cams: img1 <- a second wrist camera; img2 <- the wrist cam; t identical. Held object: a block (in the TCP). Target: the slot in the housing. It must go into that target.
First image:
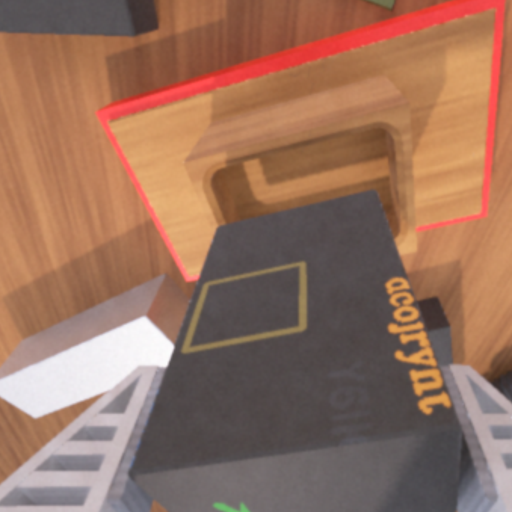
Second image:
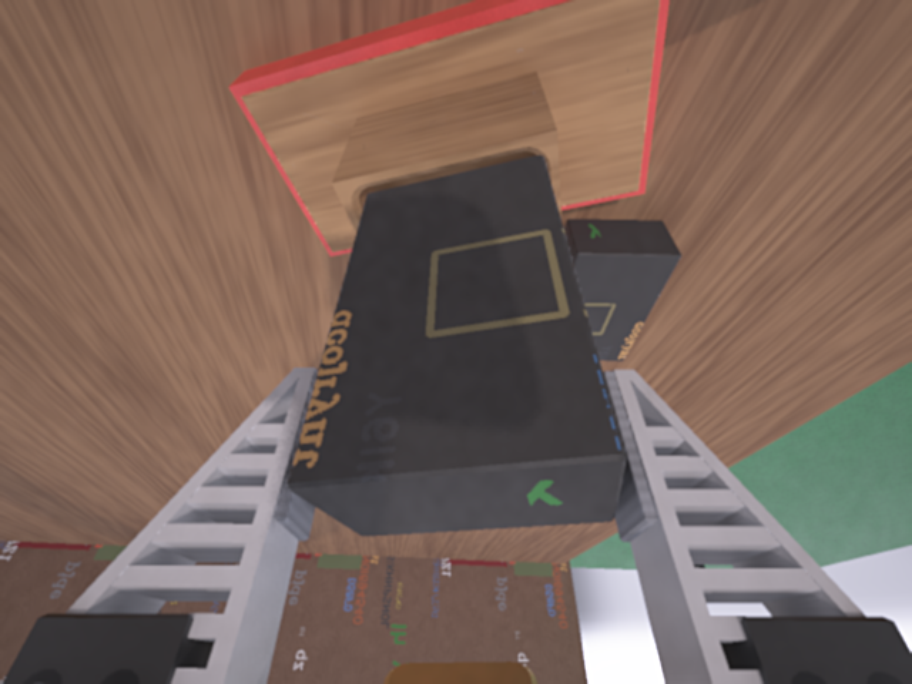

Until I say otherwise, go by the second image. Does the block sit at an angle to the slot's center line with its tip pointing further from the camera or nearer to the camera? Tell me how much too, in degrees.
0 degrees

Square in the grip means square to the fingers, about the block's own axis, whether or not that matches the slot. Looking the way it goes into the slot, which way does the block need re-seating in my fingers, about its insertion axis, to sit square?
Clockwise

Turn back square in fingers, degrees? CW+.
+14°

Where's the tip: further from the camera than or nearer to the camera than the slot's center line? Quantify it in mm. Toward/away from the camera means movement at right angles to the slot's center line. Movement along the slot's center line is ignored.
7.9 mm nearer

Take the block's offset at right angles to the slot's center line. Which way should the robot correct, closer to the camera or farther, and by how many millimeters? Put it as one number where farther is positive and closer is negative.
+7.9 mm

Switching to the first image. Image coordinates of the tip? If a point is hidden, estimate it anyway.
(305, 250)

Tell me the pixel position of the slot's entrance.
(309, 210)

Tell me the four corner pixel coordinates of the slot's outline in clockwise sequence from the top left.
(203, 174), (394, 125), (403, 242), (245, 276)

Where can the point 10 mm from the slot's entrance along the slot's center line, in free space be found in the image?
(310, 226)

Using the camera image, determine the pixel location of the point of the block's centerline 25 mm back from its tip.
(305, 302)

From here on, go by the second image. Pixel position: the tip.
(462, 219)

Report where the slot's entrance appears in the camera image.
(457, 225)

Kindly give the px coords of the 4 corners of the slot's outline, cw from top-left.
(351, 193), (541, 150), (549, 253), (394, 281)

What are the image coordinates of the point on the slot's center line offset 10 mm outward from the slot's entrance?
(457, 246)

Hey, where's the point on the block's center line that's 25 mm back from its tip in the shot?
(463, 283)

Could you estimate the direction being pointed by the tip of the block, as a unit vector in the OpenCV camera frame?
[0.01, -0.77, 0.64]

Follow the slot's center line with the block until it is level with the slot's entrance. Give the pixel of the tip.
(462, 201)

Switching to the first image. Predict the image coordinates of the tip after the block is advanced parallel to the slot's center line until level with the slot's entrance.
(305, 236)
